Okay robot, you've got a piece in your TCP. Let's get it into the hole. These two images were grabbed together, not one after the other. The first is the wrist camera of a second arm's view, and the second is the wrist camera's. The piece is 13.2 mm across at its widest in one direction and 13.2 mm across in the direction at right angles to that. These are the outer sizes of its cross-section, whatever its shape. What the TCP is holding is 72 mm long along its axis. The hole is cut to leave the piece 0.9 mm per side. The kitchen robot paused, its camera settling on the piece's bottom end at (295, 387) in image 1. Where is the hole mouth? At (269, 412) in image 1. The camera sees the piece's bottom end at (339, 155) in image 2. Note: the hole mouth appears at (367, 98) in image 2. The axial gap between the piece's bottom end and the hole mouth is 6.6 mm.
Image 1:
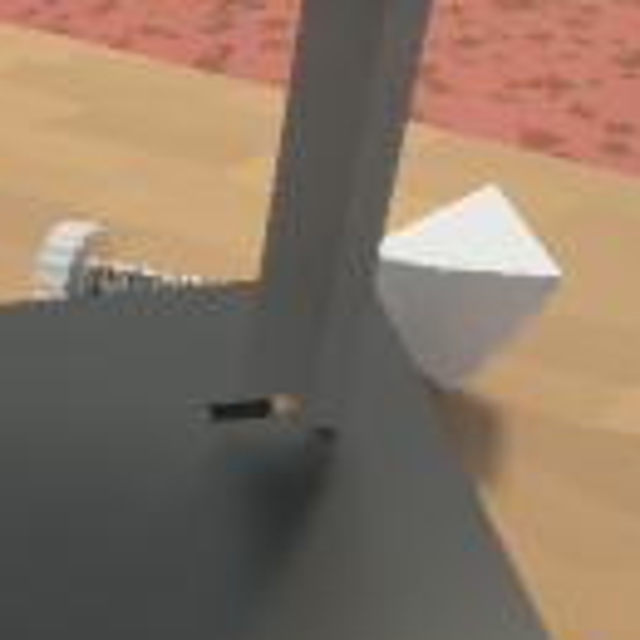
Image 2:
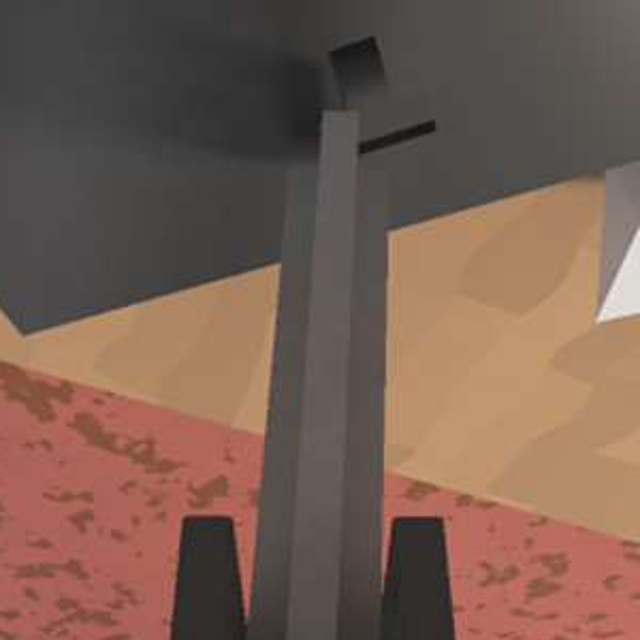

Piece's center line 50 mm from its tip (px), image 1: (364, 16)
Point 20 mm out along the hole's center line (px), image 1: (270, 277)
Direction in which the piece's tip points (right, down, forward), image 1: [-0.09, 0.81, 0.58]
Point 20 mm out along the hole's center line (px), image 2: (373, 192)
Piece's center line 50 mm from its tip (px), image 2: (320, 496)
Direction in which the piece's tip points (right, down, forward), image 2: [0.06, -0.89, 0.46]
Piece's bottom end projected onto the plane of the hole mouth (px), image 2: (339, 126)
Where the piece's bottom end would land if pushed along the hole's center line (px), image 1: (295, 431)
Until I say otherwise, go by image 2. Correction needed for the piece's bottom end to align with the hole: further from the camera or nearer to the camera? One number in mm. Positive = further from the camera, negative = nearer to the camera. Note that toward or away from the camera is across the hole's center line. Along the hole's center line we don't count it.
-3.5
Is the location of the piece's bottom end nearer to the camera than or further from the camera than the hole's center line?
Further
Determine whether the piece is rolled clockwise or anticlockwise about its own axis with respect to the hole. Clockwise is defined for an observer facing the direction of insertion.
Clockwise
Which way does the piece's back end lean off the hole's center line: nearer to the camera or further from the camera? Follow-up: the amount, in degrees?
Further, 8 degrees
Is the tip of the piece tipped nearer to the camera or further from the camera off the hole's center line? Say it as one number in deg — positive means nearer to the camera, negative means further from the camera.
8
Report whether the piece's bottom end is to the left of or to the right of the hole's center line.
Left
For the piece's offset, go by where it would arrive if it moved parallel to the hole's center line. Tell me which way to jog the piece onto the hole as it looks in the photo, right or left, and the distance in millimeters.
Right, 3.8 millimeters
